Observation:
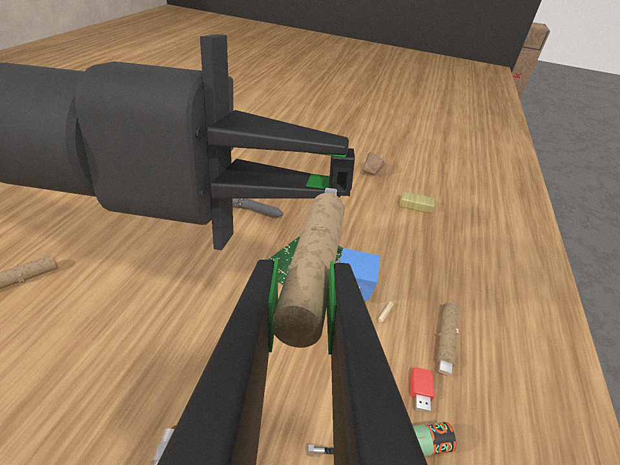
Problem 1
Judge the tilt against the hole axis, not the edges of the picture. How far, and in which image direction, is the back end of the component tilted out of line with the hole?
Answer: 6° to the left
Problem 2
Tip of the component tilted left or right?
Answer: Right
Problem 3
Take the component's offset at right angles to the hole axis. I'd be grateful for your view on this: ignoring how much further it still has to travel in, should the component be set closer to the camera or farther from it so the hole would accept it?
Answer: farther
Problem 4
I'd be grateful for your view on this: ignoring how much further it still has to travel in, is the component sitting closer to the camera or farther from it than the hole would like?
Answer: closer
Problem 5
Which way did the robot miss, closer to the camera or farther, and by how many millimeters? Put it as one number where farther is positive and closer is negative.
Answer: -4 mm
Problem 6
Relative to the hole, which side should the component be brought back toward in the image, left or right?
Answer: Right
